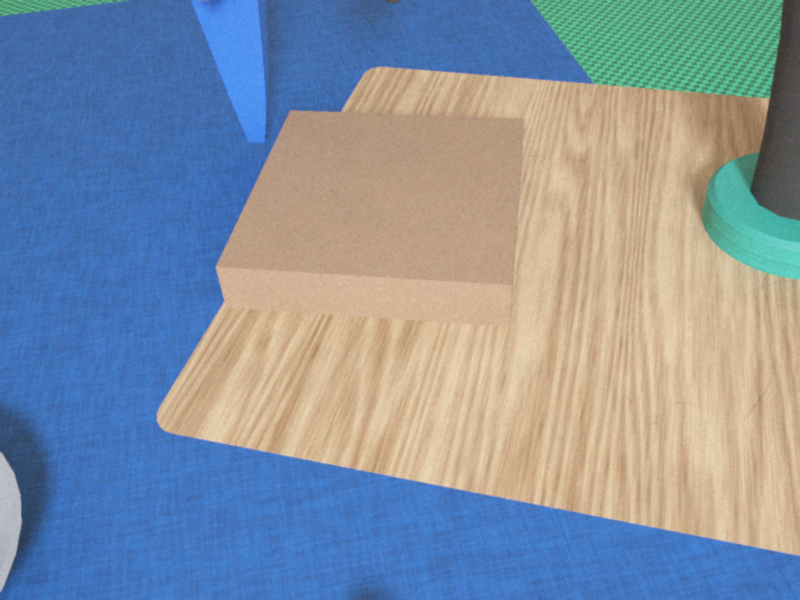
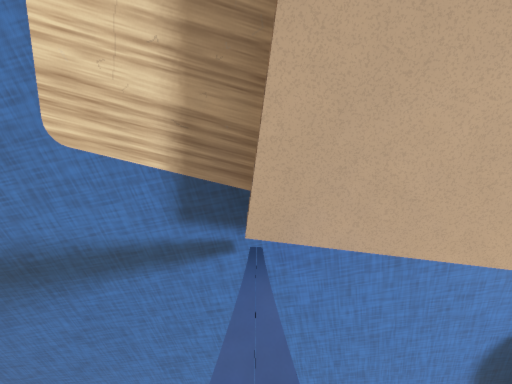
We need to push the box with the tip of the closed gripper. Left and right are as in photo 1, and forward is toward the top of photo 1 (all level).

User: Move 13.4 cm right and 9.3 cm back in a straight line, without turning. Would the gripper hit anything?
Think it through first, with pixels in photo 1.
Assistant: Path of the gripper's tip: [258, 140] to [484, 222]
Height above the table: 1.0 cm to 1.0 cm
After 1.5 cm, a finger hits the box at [283, 126].
Answer: Yes.
